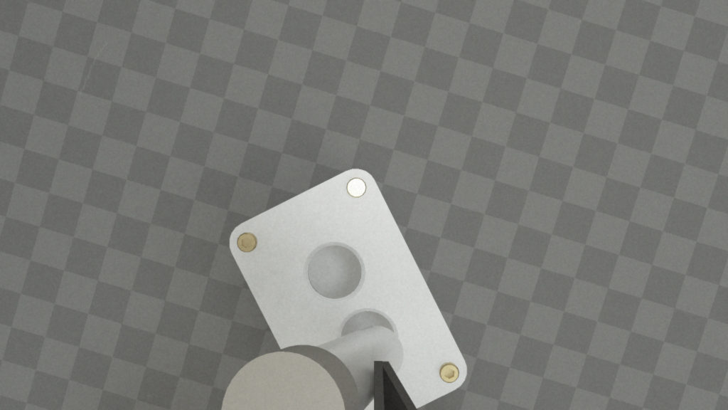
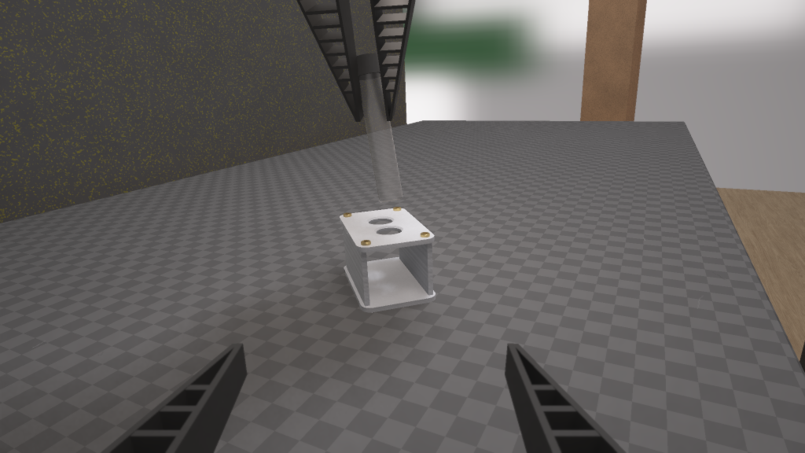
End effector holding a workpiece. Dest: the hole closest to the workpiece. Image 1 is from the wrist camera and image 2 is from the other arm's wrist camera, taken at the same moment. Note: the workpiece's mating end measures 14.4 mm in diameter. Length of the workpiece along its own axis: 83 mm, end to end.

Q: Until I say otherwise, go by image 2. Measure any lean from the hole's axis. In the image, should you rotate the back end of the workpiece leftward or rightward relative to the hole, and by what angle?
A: Rightward, 7.0°
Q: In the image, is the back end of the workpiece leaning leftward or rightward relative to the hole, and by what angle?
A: Leftward, 7.0°
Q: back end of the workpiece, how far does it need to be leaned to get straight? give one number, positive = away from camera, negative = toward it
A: -11.8°
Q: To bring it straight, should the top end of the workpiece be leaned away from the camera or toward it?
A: Lean it 11.8 degrees toward the camera.
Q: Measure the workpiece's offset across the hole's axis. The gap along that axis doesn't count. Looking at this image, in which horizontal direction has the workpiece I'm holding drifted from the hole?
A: To the right.
